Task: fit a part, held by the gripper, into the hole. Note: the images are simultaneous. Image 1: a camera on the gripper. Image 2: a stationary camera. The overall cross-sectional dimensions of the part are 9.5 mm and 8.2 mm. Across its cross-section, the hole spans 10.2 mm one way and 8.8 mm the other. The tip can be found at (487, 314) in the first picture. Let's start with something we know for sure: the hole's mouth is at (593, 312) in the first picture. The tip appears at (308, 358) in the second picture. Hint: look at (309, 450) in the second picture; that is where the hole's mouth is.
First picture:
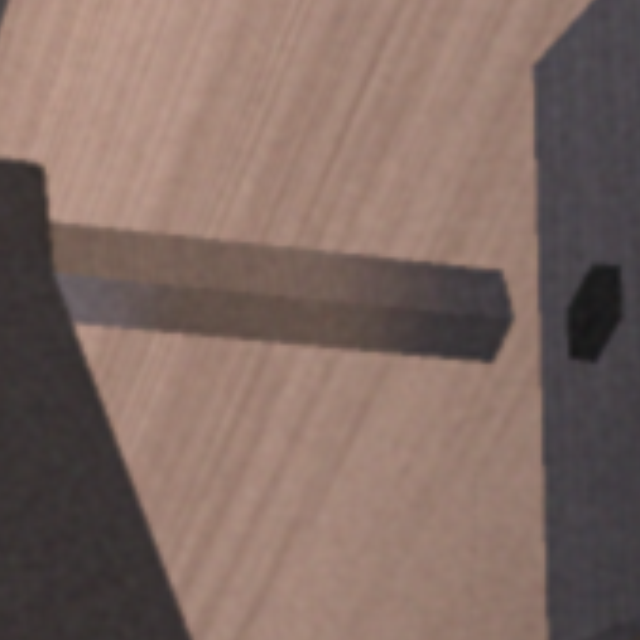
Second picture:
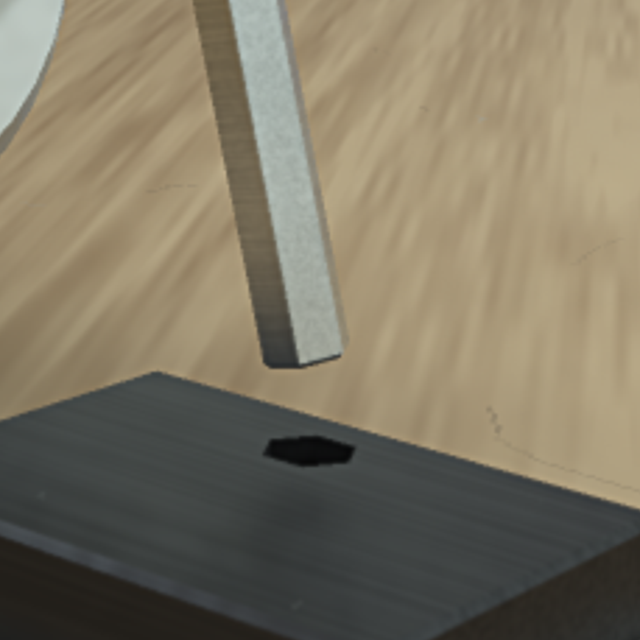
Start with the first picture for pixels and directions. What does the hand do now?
Swing the part's tail end 8.3° up in the image and 11.0° away from the camera, pivoting on its tip. Move the part 0.003 m up in the image. Then push it straight in.
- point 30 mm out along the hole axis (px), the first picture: (266, 224)
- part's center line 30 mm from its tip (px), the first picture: (170, 282)
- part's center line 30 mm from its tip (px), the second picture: (251, 67)
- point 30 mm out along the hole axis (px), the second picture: (321, 160)
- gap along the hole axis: 0.009 m
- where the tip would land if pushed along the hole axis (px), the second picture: (304, 442)
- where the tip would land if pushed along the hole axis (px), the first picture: (583, 341)
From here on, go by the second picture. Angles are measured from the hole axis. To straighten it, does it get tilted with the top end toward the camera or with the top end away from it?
Top toward
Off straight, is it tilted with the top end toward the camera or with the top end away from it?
Top away
